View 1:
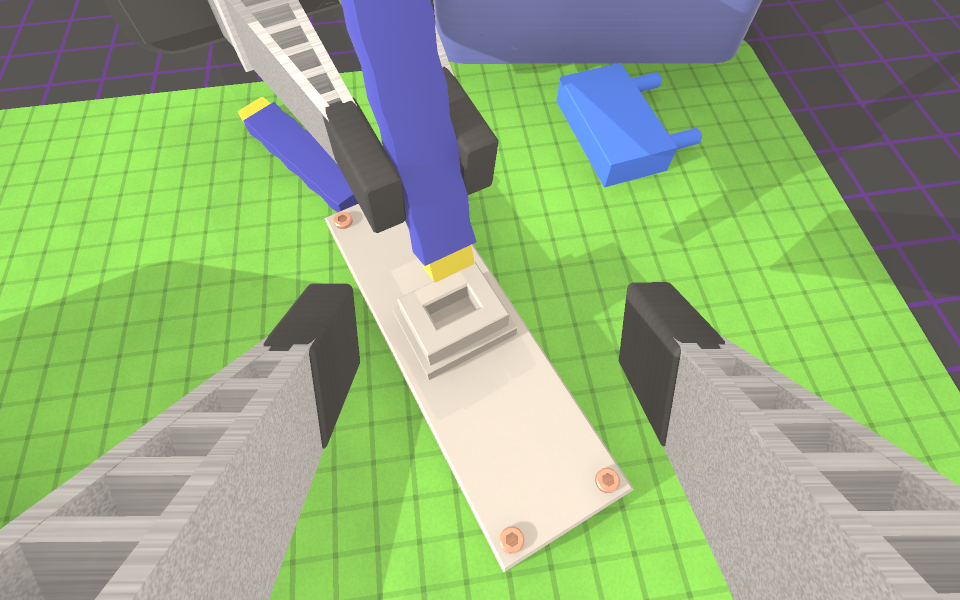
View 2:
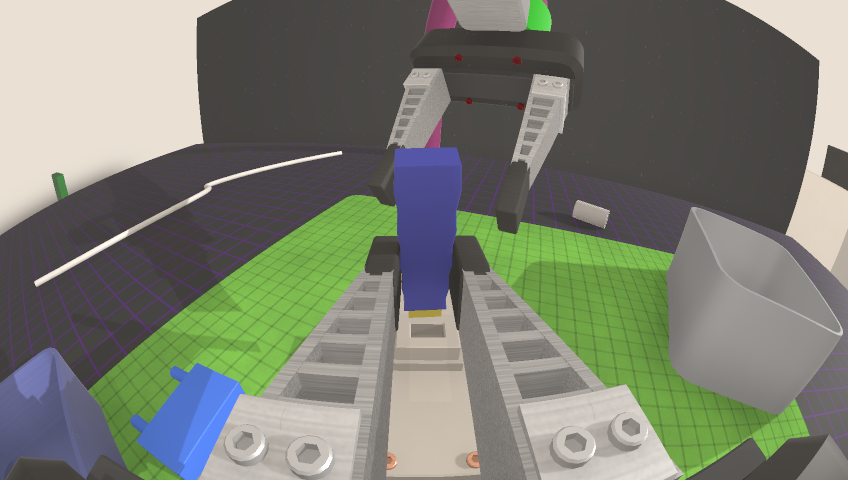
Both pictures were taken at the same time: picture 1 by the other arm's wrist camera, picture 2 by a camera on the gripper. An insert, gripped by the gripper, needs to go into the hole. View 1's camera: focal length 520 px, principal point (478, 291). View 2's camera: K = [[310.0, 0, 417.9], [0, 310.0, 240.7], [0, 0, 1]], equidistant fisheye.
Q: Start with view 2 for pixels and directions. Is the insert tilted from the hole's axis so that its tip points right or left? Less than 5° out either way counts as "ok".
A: ok

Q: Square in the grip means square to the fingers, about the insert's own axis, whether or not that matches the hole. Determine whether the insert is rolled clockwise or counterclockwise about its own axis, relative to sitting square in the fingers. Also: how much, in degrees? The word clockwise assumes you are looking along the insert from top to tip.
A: counterclockwise, 2.1°

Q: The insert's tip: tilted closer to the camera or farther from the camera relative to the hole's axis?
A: farther

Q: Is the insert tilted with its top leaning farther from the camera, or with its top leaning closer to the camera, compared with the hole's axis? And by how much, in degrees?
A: closer, 20.8°

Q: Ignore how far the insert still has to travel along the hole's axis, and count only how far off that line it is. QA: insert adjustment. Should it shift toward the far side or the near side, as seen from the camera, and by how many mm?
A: Far side, 4 mm

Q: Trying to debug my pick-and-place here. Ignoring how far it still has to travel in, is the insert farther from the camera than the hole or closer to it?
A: Closer

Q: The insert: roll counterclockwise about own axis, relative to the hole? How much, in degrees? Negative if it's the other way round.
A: 2.2

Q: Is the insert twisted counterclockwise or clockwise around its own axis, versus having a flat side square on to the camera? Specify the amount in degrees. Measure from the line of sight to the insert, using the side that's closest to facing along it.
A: counterclockwise, 4.2°
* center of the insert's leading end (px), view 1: (449, 267)
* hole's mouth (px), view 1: (452, 305)
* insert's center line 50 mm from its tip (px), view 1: (406, 88)
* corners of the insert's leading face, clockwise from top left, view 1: (425, 270), (462, 253), (473, 264), (435, 282)
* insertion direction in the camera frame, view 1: [0.01, 0.47, 0.88]
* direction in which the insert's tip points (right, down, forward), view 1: [0.15, 0.73, 0.67]
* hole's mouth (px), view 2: (427, 329)
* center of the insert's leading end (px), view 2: (424, 310)
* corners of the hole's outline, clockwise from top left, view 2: (411, 322), (443, 323), (444, 336), (410, 336)
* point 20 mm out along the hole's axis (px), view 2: (429, 293)
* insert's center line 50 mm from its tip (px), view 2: (426, 220)
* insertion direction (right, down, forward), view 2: [-0.03, 0.88, 0.47]
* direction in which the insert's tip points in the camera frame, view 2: [0.01, 0.66, 0.75]
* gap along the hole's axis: 15 mm
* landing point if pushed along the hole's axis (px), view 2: (422, 336)
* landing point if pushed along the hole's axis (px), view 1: (452, 292)

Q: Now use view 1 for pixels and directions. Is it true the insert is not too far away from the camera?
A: No
